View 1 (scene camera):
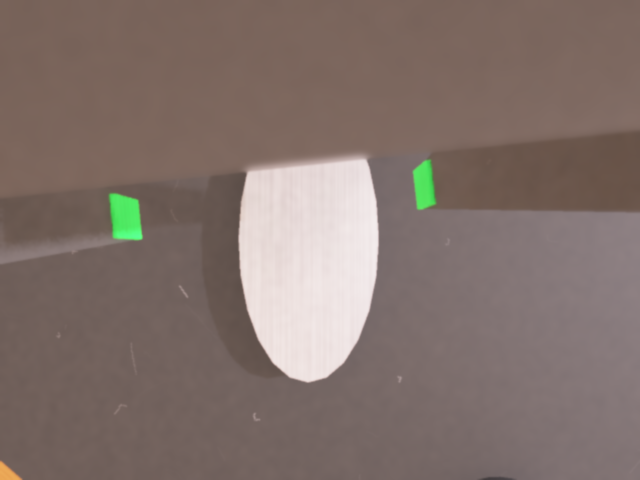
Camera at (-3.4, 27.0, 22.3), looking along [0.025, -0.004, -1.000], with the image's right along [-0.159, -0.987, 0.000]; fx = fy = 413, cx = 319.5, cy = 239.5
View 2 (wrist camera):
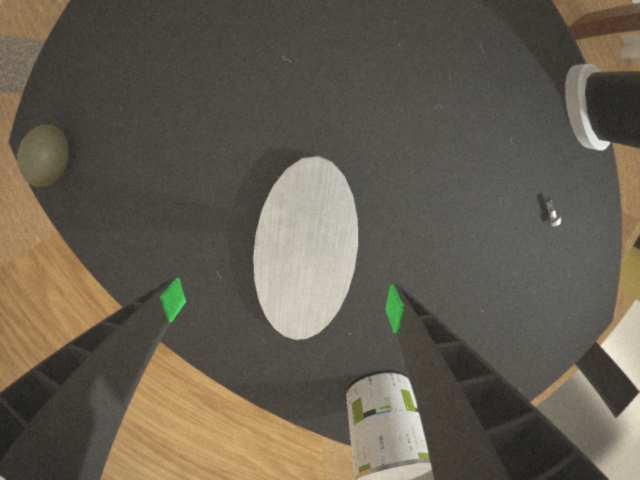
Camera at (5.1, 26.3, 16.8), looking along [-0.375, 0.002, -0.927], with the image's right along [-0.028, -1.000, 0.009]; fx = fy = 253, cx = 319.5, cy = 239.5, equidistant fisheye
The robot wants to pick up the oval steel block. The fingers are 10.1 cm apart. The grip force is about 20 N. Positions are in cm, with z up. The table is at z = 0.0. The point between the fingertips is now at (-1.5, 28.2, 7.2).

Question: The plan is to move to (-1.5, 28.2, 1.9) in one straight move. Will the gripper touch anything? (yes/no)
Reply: no

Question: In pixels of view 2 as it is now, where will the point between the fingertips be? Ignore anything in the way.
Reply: (290, 249)

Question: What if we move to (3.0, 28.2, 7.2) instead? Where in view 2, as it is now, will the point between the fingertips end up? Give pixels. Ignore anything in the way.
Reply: (270, 199)

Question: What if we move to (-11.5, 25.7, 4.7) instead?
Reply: (331, 379)
